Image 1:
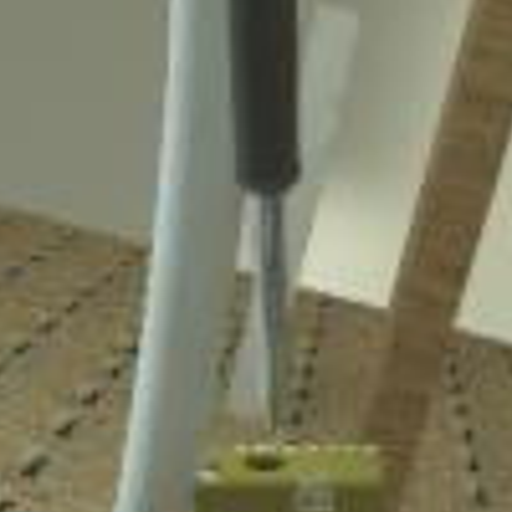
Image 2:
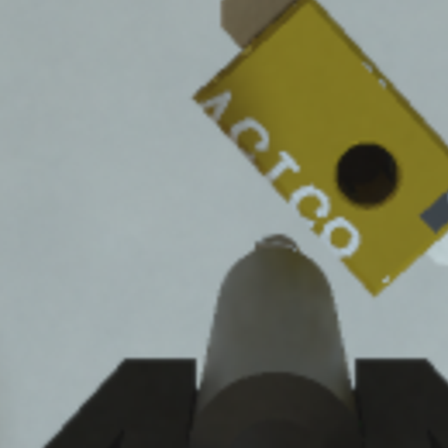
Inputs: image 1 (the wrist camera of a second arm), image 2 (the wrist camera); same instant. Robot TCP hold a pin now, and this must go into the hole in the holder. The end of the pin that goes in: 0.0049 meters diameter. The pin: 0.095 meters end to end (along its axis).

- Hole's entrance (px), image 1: (266,462)
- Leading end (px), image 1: (275,434)
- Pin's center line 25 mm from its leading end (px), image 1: (270,266)
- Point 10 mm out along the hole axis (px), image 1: (264,393)
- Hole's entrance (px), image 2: (367,174)
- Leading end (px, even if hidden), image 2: (275,251)
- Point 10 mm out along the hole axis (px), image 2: (372,182)
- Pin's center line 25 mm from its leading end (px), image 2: (275,285)
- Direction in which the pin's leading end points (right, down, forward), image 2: [0.00, -0.08, 1.00]
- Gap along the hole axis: 0.000 m
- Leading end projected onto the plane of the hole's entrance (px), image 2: (275,250)
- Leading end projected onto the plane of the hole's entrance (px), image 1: (275,435)

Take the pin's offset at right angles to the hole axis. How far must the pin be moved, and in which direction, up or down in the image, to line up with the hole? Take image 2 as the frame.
7 mm up

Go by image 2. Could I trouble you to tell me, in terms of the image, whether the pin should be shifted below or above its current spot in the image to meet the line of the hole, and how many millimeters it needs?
Above, 7 mm

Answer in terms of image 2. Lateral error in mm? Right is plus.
-9 mm

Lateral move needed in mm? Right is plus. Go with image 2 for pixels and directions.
9 mm

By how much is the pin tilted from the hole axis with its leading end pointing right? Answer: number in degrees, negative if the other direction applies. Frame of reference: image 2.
0.0

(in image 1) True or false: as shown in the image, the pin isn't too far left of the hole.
True

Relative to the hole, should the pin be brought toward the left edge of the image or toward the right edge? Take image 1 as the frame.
It should be brought toward the left edge.

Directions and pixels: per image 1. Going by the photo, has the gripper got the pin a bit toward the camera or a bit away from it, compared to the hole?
A bit away from the camera, 11 mm.

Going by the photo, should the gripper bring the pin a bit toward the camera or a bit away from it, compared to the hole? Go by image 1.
A bit toward the camera, 11 mm.
